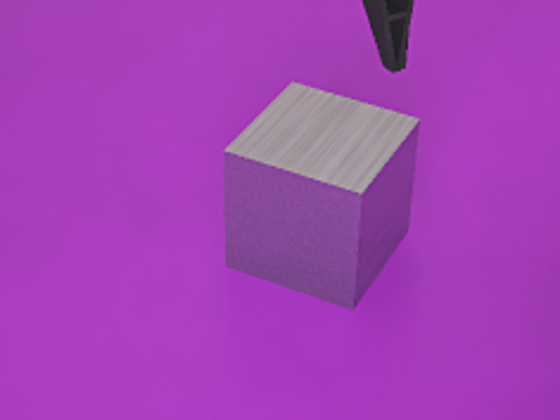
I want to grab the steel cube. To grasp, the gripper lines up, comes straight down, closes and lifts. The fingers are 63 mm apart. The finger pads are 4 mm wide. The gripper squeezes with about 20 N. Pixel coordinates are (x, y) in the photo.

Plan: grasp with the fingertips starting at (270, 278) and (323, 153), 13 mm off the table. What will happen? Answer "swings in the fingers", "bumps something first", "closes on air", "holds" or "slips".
holds
